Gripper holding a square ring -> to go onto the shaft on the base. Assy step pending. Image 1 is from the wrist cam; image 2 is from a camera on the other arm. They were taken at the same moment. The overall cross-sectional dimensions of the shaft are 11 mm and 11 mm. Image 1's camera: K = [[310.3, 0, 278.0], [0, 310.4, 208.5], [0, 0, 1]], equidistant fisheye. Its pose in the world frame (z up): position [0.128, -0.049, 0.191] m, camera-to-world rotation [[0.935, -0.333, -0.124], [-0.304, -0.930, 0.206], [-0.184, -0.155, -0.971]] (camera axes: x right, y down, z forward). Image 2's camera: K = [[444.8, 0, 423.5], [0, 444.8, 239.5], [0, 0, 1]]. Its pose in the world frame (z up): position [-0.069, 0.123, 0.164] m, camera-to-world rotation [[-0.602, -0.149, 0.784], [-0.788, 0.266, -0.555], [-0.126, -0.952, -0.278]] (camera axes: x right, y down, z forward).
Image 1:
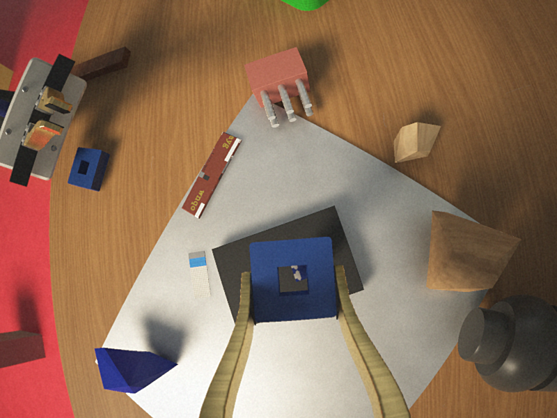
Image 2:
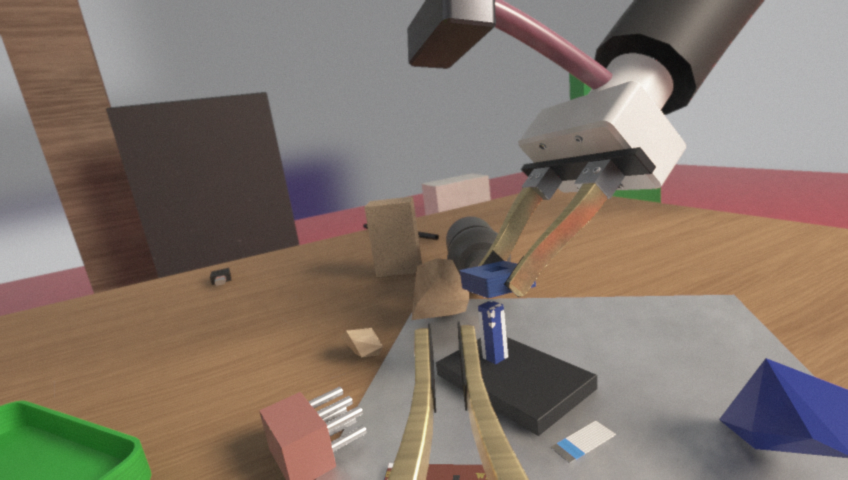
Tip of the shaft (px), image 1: (303, 267)
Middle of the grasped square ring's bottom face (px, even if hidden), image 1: (293, 277)
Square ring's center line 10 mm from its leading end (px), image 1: (293, 280)
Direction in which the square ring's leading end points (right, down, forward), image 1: [0.04, 0.11, 0.99]
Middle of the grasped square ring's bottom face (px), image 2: (497, 287)
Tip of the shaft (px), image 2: (490, 305)
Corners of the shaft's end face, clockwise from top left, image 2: (477, 305), (490, 299), (503, 304), (490, 310)
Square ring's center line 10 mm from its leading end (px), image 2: (495, 271)
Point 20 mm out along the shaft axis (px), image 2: (487, 274)
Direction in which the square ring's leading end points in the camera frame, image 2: [0.13, 0.98, 0.13]
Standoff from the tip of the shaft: 11.7 mm
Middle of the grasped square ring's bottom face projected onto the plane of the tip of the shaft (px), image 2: (499, 305)
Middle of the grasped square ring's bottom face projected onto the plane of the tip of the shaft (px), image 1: (296, 276)
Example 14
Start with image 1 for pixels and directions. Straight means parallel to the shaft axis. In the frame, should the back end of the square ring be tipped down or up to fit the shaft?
up
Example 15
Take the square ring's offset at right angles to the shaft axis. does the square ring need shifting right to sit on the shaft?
yes
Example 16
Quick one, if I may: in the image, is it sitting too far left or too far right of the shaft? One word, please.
left
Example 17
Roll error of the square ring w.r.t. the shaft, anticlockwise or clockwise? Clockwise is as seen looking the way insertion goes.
Clockwise
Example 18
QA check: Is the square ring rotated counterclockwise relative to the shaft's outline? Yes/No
No
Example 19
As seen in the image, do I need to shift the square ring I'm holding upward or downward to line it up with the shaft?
upward
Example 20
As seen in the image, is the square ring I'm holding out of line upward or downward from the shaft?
downward
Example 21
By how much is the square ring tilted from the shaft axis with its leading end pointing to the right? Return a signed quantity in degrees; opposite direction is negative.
-8
